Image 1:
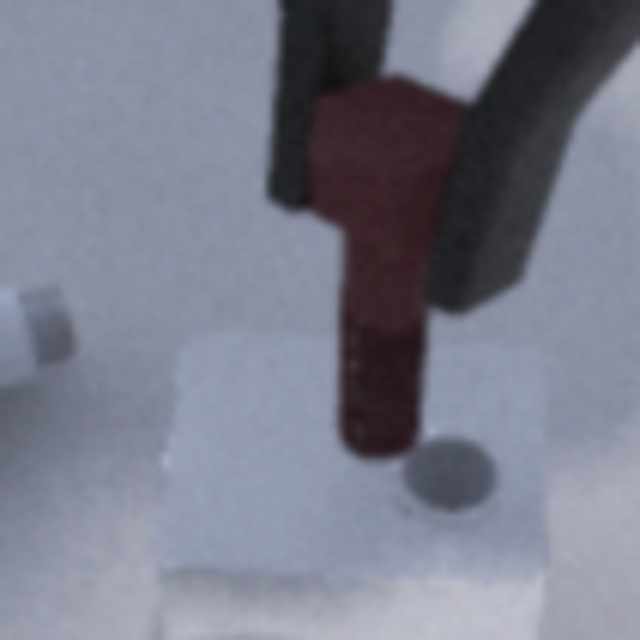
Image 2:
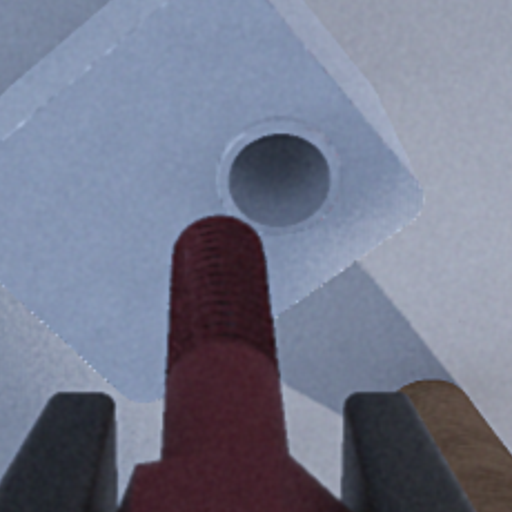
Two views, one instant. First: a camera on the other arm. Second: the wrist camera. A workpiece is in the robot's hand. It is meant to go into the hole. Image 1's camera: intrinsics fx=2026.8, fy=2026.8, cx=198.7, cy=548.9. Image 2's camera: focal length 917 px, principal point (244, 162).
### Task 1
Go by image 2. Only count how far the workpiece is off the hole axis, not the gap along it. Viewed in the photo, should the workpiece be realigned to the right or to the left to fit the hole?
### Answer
Right
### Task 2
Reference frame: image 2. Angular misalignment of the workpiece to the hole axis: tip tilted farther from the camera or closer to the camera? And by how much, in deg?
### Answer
1° closer
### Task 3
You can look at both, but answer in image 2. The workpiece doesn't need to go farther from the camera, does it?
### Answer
No, it doesn't.
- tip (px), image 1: (378, 431)
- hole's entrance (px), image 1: (450, 474)
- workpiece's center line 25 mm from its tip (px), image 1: (384, 306)
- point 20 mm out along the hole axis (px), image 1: (459, 377)
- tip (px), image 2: (218, 254)
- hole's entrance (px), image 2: (279, 181)
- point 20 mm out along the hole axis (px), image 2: (290, 256)
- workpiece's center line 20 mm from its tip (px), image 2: (221, 348)
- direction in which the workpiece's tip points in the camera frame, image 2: [-0.04, -0.41, 0.91]
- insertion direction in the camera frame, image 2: [-0.03, -0.40, 0.92]
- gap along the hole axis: 8.1 mm
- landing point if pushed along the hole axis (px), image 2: (218, 224)
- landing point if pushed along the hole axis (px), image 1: (377, 468)
